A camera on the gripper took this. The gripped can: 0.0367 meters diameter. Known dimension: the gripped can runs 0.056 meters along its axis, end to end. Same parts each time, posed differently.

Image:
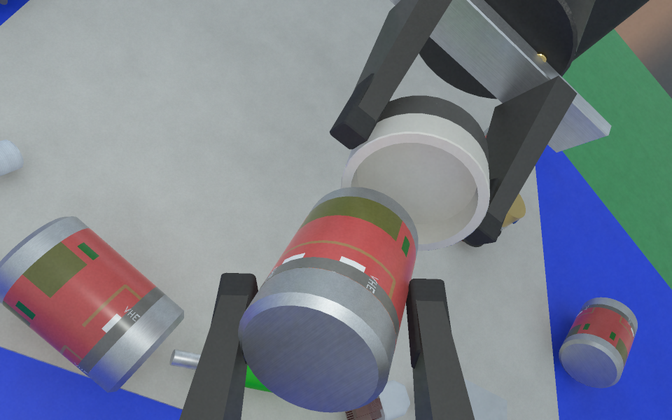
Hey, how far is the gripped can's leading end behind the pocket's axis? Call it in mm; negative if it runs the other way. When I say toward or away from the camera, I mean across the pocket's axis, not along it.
14.7

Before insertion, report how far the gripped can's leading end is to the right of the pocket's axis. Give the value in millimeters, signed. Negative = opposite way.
-12.8

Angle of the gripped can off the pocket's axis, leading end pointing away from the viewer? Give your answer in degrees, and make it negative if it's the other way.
9

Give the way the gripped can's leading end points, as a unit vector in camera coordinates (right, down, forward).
[0.27, -0.47, 0.84]

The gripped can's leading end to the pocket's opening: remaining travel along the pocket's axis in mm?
6.1 mm

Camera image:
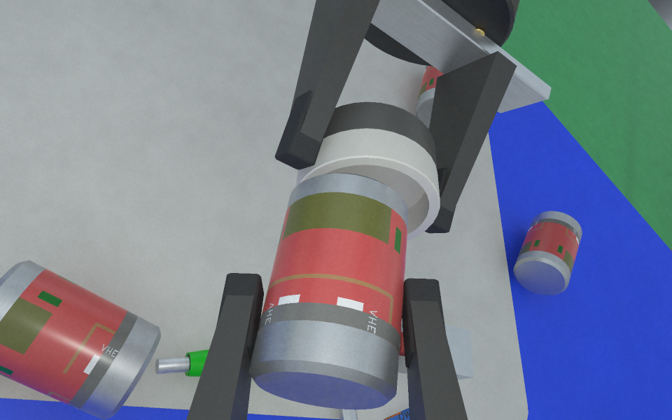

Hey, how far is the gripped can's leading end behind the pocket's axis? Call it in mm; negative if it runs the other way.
-3.6

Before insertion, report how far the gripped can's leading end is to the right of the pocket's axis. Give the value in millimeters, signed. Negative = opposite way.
-5.4

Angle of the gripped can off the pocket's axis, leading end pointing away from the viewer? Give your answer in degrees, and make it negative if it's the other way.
-5

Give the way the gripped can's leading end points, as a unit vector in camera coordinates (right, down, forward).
[0.14, -0.82, 0.55]

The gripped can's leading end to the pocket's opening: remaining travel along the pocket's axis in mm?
2.3 mm

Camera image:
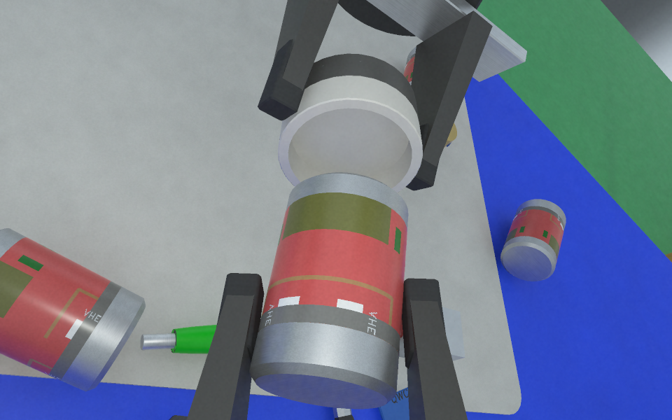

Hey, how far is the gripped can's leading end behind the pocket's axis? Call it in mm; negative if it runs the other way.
5.7

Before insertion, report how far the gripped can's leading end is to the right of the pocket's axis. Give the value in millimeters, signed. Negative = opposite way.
-0.3

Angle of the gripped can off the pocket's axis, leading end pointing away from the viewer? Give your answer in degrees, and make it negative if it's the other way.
-9

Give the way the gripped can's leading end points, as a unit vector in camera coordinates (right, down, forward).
[0.14, -0.83, 0.54]

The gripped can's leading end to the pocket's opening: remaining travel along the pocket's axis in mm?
14.6 mm

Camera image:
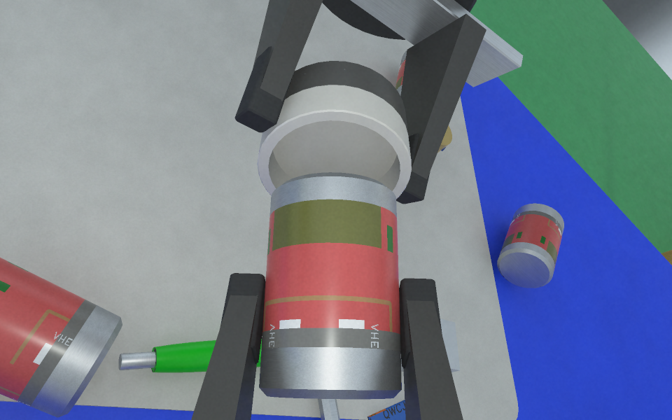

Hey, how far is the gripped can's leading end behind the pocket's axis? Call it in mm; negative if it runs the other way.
3.0

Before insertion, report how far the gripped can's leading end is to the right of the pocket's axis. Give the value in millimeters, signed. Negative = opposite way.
0.1

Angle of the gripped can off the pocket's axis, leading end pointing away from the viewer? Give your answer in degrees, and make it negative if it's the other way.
-22

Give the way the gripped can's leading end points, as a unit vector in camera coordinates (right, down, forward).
[0.01, -0.94, 0.33]

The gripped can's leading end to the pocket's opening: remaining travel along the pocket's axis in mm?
6.2 mm

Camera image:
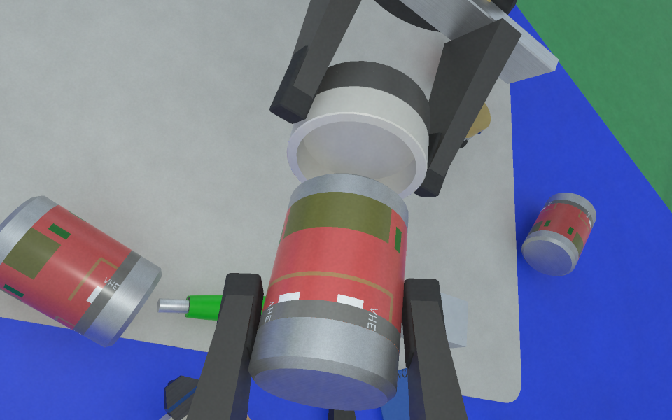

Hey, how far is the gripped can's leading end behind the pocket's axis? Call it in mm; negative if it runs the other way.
1.2

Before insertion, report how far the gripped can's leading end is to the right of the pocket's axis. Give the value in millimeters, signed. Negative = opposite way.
0.3

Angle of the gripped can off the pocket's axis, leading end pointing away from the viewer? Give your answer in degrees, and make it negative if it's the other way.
0

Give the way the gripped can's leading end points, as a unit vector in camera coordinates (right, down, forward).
[0.14, -0.80, 0.58]

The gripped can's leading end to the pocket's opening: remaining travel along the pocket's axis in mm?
16.1 mm

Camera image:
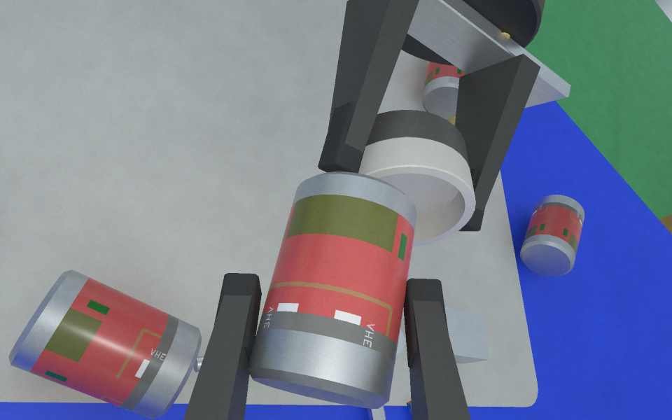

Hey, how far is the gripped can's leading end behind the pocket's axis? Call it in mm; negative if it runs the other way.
-14.9

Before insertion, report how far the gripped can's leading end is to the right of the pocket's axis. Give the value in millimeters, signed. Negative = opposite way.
-14.7

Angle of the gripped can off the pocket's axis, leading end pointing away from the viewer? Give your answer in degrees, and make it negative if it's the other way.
-9

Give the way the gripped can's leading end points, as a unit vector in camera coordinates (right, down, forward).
[0.20, -0.88, 0.43]

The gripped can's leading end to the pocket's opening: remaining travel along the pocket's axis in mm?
5.8 mm

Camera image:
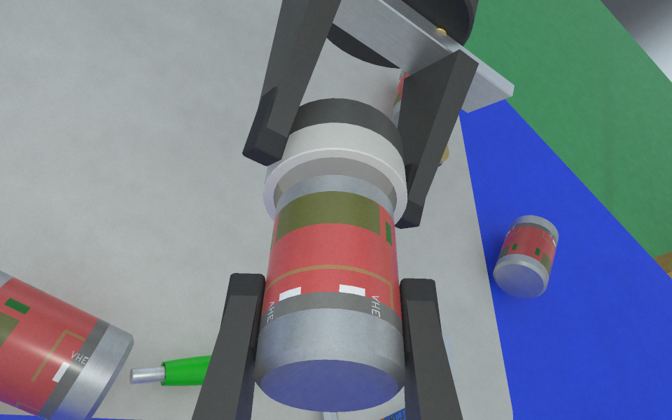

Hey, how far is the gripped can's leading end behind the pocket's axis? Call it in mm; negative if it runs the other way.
0.0

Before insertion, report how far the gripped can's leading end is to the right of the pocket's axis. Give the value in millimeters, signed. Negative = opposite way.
0.0

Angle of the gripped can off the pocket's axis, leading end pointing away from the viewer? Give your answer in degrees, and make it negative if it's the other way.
0

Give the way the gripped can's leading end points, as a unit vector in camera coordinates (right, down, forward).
[0.02, -0.75, 0.66]

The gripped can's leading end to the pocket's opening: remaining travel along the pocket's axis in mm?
3.8 mm

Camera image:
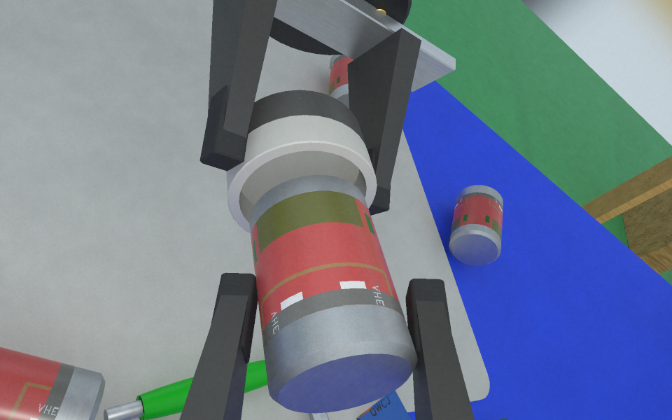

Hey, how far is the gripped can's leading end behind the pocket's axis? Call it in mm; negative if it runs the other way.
4.9

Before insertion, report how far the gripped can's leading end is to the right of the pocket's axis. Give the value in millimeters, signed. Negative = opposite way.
0.4

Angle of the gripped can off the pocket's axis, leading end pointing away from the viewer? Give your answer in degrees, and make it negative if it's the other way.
0

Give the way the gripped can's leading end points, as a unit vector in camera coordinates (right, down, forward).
[-0.20, -0.74, 0.65]

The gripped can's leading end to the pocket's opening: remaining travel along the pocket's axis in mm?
1.8 mm
